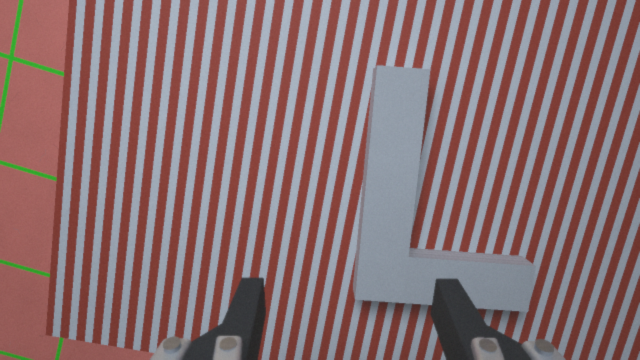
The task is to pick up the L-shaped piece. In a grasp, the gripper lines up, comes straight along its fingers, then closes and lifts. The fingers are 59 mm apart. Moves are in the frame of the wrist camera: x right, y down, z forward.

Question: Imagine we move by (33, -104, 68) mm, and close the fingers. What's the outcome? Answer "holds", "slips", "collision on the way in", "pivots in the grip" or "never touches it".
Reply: holds
